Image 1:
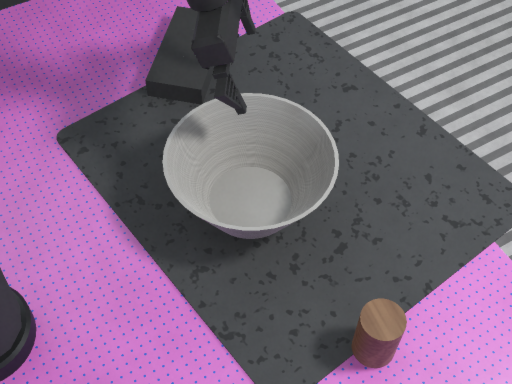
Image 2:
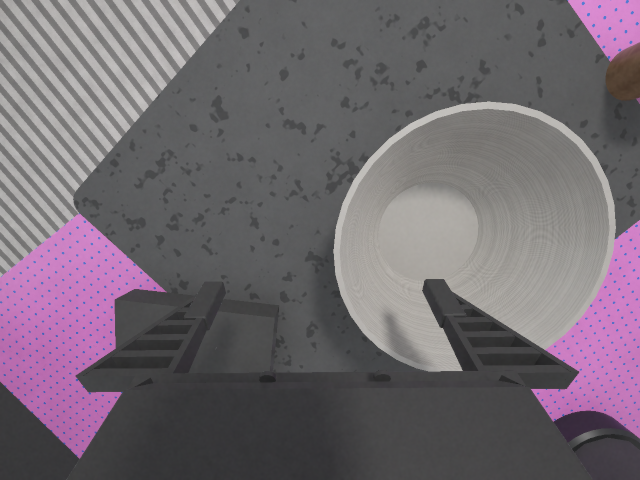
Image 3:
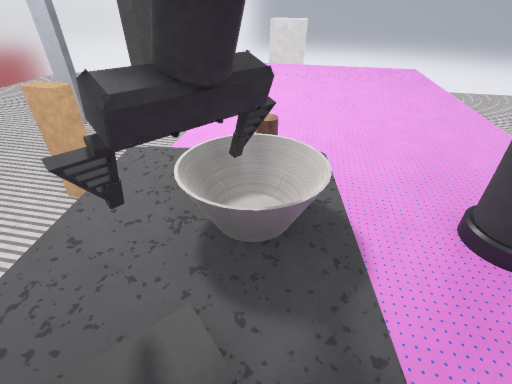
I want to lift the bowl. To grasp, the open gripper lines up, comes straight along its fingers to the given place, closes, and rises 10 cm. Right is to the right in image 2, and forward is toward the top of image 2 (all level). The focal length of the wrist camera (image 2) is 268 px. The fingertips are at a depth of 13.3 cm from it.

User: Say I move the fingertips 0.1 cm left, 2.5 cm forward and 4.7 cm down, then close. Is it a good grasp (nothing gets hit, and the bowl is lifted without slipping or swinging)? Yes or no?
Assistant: No

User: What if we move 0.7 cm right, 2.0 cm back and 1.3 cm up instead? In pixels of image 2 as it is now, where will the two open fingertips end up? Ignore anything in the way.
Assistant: (232, 337) and (445, 336)

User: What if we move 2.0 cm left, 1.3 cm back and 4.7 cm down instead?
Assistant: (220, 280) and (365, 279)

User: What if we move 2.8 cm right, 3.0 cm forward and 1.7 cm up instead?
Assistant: (273, 232) and (511, 229)

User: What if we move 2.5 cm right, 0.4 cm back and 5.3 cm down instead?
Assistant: (289, 266) and (431, 264)

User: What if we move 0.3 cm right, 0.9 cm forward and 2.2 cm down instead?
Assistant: (243, 259) and (415, 256)

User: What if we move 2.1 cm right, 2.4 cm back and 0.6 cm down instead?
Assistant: (271, 325) and (455, 323)

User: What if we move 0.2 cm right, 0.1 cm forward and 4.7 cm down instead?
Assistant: (253, 261) and (399, 259)

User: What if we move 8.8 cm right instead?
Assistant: (403, 287) and (603, 285)
